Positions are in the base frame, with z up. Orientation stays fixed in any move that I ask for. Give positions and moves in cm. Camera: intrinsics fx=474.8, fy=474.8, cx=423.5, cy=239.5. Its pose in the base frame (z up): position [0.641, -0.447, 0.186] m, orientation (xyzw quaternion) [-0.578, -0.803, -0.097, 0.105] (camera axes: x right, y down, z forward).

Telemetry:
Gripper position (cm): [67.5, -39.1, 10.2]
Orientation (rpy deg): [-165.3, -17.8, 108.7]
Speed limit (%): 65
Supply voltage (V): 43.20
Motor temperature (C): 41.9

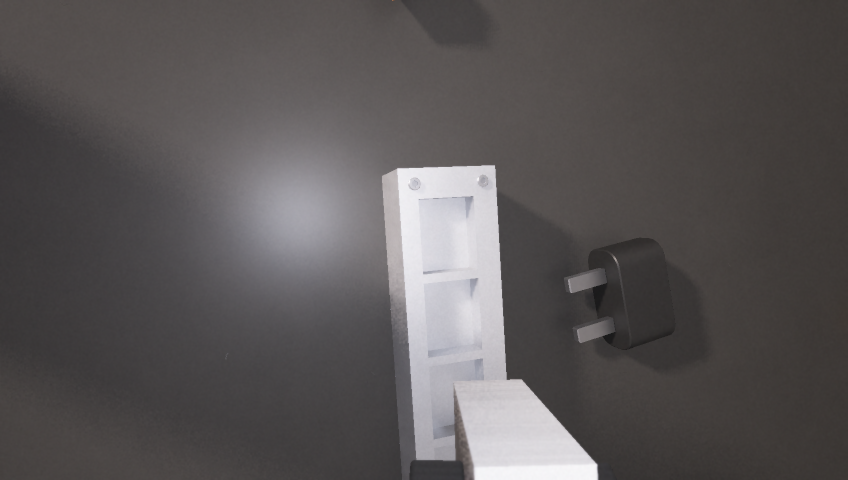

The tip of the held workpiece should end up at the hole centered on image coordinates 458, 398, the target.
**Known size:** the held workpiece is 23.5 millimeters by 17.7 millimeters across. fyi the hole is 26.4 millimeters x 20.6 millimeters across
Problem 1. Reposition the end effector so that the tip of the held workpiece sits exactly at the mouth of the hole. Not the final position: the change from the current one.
[0.7, 1.2, -4.8]
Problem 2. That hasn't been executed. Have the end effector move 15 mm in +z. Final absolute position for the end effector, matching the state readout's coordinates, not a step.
[67.5, -39.1, 11.7]
